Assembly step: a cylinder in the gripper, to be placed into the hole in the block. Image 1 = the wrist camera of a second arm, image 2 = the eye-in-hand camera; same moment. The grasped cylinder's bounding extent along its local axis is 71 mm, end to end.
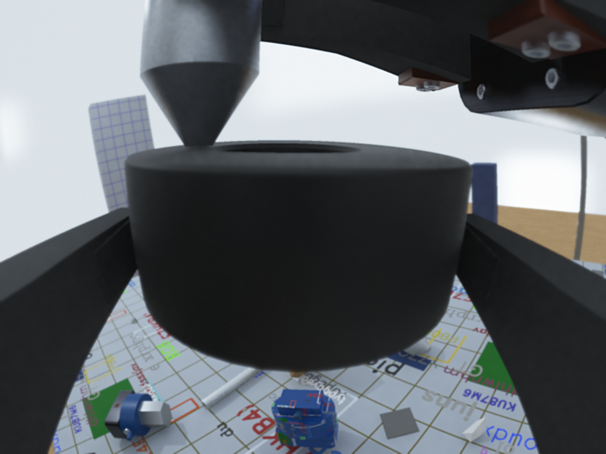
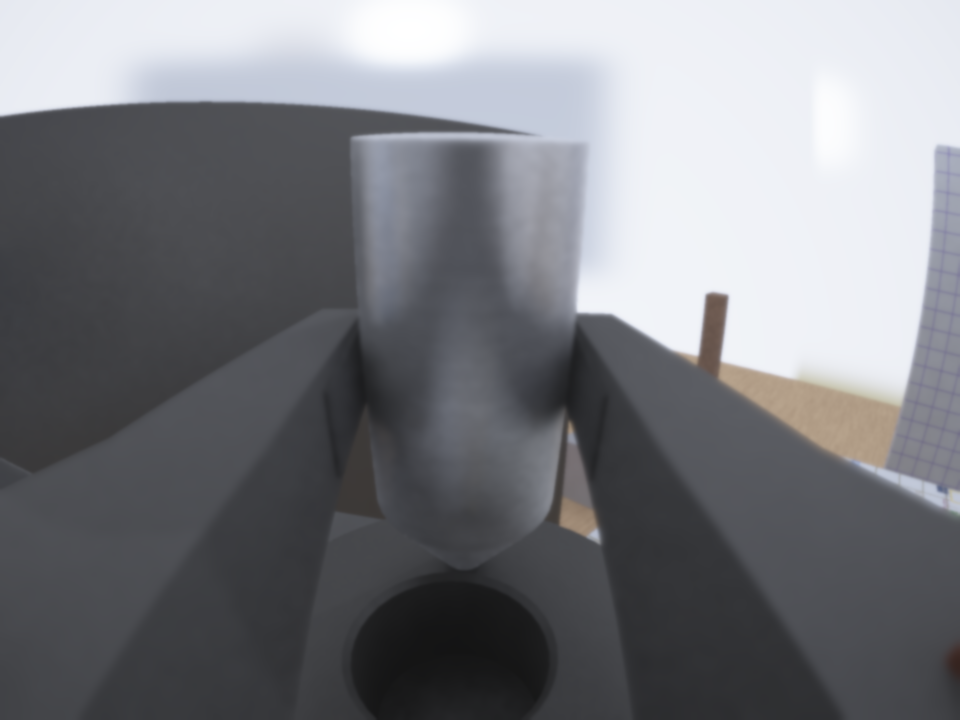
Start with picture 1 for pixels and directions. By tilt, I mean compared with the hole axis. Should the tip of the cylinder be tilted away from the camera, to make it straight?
Yes
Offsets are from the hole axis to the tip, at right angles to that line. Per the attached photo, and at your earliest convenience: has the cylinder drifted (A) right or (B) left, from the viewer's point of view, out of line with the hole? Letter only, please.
B
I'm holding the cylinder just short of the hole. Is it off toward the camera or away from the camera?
It's off away from the camera.
